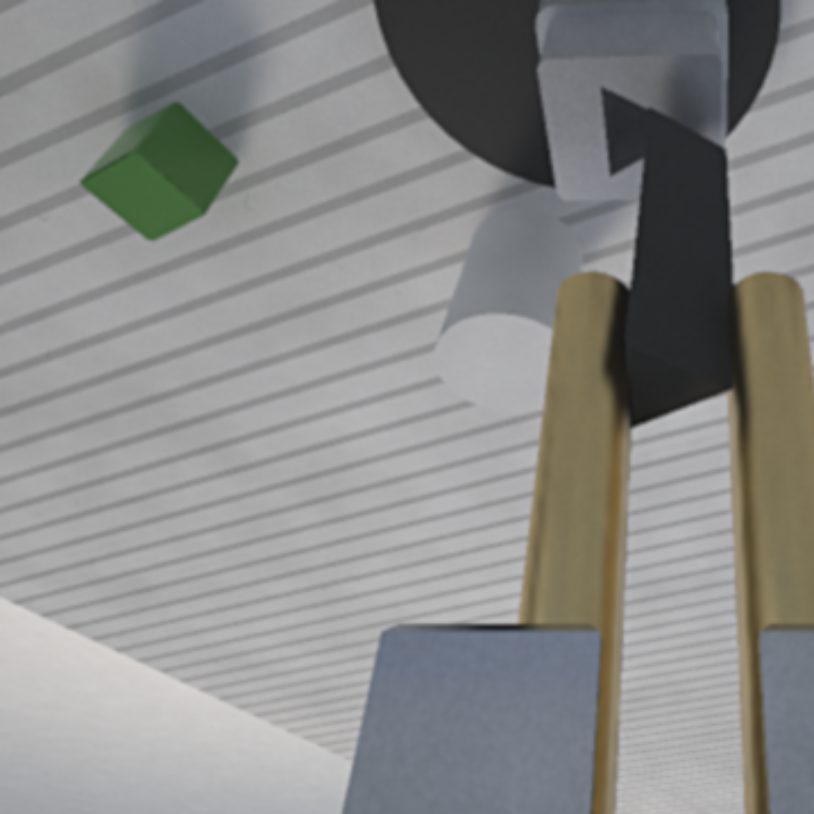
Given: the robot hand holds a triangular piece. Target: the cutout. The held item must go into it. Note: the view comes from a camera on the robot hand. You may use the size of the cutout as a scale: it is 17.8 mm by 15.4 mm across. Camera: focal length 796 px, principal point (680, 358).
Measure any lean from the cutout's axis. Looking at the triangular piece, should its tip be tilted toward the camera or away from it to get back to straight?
toward

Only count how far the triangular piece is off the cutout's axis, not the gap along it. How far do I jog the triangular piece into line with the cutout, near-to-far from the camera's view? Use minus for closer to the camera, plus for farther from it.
-1.2 mm

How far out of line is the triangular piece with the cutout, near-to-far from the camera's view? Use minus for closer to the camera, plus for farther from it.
+1.2 mm

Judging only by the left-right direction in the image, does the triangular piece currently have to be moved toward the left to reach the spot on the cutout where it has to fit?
Yes

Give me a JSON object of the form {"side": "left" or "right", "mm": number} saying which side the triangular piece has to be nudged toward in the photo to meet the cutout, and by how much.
{"side": "left", "mm": 7.2}

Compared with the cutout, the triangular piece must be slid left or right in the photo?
Left

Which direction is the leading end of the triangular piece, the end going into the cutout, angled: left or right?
right
